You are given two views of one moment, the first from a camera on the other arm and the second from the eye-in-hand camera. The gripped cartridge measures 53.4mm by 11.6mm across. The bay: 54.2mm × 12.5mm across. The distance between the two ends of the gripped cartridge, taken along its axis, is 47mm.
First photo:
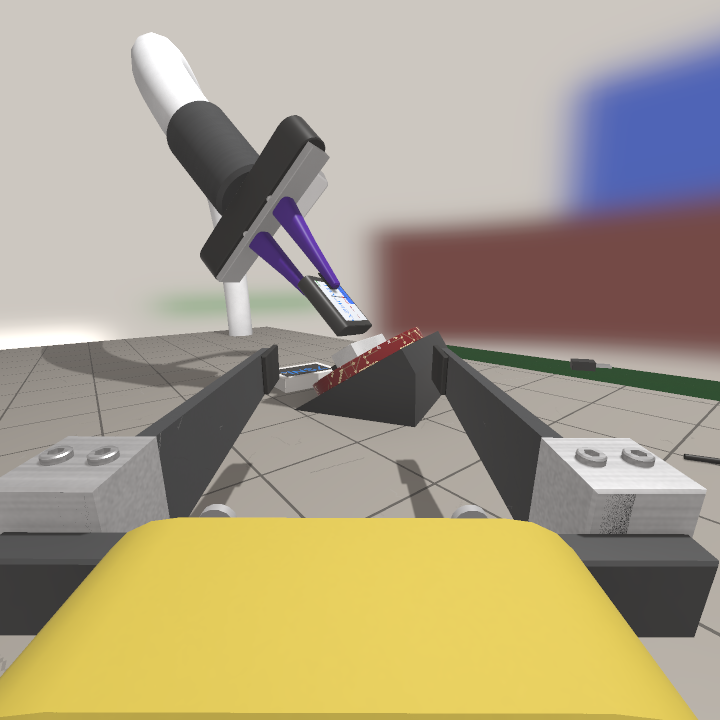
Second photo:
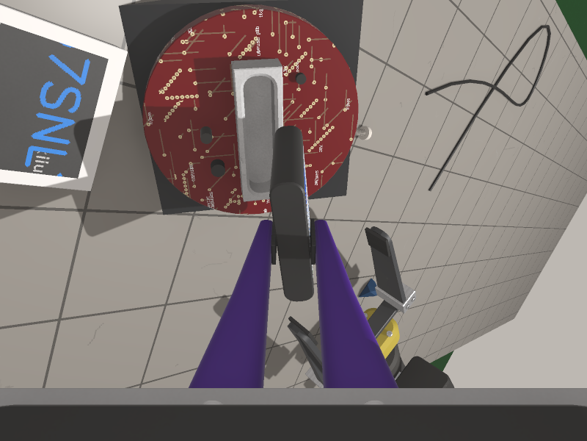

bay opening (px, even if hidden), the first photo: (358, 343)
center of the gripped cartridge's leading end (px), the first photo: (356, 330)
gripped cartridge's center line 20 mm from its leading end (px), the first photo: (340, 310)
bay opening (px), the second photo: (261, 140)
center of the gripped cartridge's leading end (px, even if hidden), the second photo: (293, 182)
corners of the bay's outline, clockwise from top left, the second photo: (242, 77), (274, 76), (277, 192), (250, 195)
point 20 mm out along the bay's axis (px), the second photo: (268, 162)
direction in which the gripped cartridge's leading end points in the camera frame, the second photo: [0.00, -0.57, 0.82]
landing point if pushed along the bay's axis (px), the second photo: (290, 173)
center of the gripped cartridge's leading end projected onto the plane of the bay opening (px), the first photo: (361, 339)

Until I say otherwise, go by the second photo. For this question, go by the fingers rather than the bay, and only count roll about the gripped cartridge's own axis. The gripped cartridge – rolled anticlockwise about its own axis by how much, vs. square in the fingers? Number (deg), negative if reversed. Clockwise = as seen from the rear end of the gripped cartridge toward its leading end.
+5

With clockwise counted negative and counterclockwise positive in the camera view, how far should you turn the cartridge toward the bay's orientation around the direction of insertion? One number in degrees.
-5°

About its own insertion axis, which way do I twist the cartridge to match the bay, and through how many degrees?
Clockwise, through 5 degrees.

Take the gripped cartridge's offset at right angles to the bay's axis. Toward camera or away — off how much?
20.5 mm away from the camera.

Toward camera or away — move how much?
20.5 mm toward the camera.

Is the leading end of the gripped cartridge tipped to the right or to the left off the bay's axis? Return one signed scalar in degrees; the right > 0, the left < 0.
+10

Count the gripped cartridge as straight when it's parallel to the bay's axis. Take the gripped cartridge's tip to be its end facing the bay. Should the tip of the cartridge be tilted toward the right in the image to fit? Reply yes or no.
no

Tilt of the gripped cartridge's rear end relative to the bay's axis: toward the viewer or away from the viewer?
toward

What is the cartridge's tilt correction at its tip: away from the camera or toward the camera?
The tip needs 4° toward the camera.

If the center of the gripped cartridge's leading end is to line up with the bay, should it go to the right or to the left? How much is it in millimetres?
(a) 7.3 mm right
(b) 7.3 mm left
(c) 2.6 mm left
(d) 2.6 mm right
b

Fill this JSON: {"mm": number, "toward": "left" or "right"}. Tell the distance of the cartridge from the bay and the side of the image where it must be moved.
{"mm": 7.3, "toward": "left"}

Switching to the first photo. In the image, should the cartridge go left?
Yes

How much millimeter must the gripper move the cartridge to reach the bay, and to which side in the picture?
3.5 mm to the left

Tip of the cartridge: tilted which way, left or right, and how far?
9° to the right

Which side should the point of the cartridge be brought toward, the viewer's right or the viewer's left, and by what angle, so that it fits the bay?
The viewer's left, 9°

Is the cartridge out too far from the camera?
No

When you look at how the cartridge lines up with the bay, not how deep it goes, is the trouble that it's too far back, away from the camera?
No
